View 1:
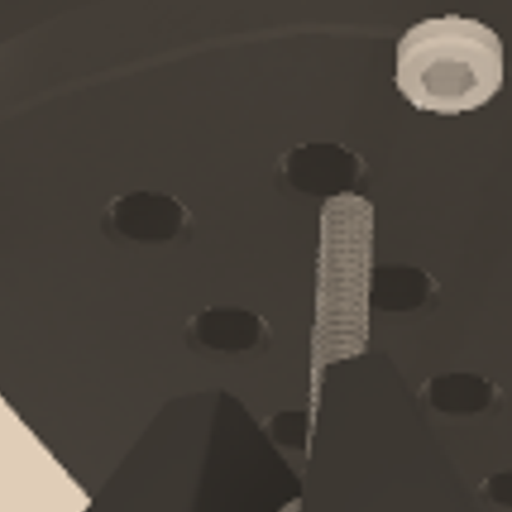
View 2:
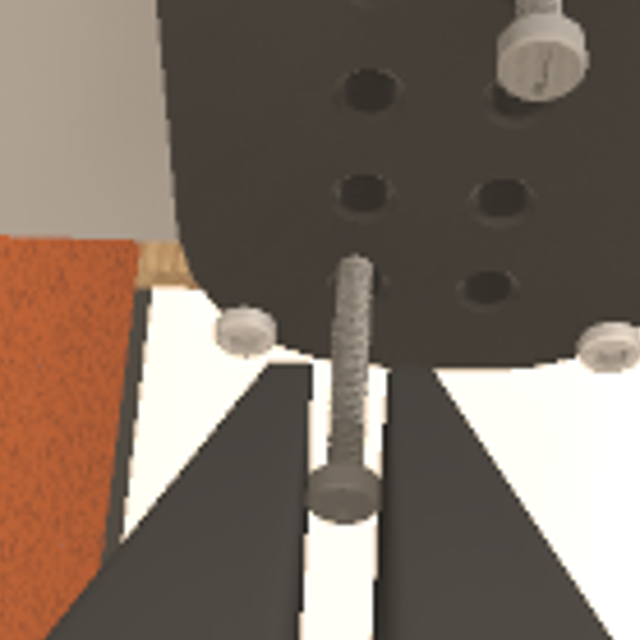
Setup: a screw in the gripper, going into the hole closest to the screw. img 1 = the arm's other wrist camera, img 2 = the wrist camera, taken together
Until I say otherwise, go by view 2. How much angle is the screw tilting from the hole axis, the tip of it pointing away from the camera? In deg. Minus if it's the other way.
0

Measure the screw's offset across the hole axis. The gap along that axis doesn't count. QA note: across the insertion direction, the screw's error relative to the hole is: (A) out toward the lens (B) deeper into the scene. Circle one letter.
A
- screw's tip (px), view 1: [347, 210]
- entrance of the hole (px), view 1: [321, 177]
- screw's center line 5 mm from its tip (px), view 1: [343, 277]
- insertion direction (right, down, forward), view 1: [0.09, -0.84, 0.54]
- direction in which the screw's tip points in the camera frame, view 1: [0.09, -0.84, 0.54]
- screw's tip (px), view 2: [355, 266]
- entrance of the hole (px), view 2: [358, 287]
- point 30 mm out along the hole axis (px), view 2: [343, 594]
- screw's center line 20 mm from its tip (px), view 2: [345, 464]
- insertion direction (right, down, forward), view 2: [0.09, -0.84, 0.53]
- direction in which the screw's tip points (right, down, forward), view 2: [0.09, -0.84, 0.53]
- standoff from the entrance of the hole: 0 mm
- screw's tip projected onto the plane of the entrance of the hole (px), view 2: [355, 265]
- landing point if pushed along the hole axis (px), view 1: [347, 208]

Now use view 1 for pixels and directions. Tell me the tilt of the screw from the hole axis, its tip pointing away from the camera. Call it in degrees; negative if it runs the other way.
0
